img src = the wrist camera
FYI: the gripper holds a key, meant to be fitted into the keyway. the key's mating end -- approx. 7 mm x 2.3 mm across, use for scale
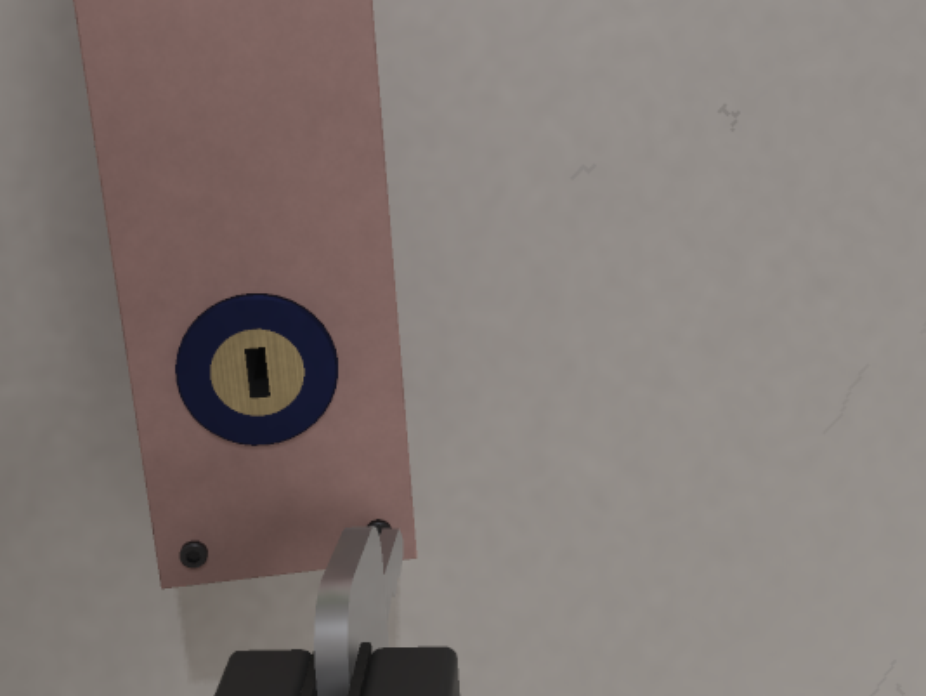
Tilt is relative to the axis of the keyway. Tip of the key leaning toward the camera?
No
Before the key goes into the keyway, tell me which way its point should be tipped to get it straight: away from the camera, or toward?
Toward
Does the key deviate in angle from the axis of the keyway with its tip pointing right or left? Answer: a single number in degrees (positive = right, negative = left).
10
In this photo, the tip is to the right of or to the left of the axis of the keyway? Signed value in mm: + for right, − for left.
19
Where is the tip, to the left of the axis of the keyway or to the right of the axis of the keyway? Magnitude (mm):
19 mm right
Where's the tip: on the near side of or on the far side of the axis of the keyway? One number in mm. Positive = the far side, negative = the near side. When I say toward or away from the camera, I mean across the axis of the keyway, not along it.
23
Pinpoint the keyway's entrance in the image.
(257, 372)
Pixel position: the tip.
(394, 544)
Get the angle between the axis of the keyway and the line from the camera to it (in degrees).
20
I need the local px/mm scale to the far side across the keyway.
6.7
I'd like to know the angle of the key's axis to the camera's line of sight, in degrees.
22
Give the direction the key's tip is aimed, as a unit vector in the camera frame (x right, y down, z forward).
[0.02, -0.15, 0.99]
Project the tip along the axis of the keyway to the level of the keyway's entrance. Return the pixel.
(391, 517)
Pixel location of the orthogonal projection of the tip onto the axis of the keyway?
(253, 394)
